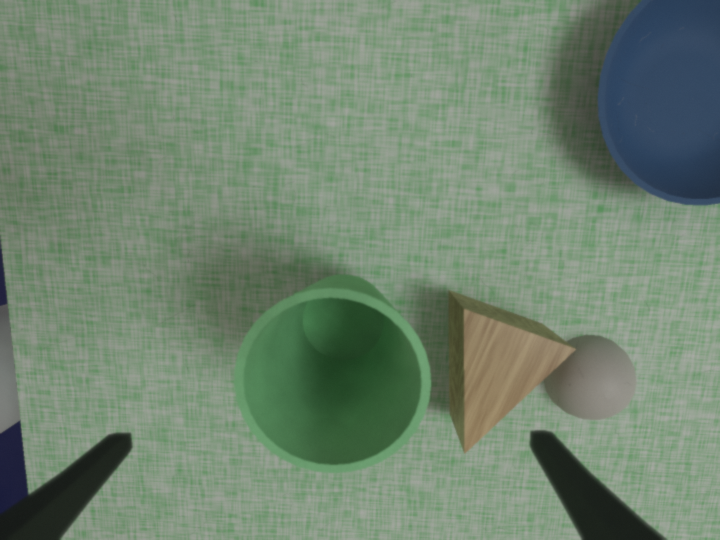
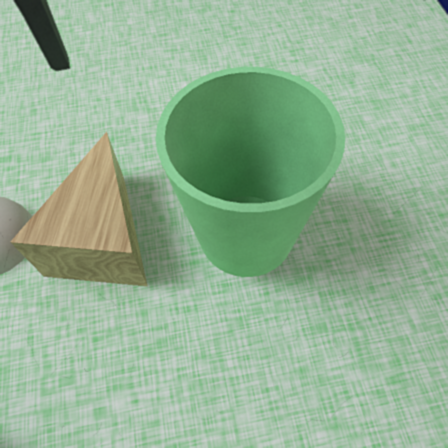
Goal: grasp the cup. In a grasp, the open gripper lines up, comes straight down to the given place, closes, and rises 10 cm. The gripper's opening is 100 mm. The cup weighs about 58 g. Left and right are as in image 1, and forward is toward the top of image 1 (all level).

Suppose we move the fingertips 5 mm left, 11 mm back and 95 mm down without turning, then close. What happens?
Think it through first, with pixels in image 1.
Open fingertips: (230, 347) and (443, 345)
Their height above the table: 44 mm
Way in: clear.
The fingers overlap it by 41 mm from their tips.
Width at the pads: 72 mm
Once gripped, the pads press on it head-on.
Weight: about 58 g
Center of mass: (339, 343), 2 mm horizontally from the middle of where it's gripped
The pads can hold that.
Answer: It's held firmly, and lifts cleanly.

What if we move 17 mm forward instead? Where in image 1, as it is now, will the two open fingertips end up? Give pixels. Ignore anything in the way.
(125, 378) and (534, 375)
